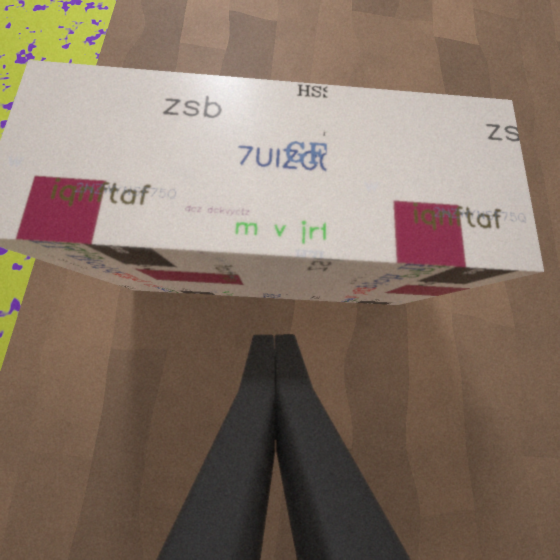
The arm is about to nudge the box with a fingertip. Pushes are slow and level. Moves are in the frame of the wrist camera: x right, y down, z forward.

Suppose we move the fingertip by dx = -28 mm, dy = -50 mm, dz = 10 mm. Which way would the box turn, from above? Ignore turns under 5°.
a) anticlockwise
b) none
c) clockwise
c
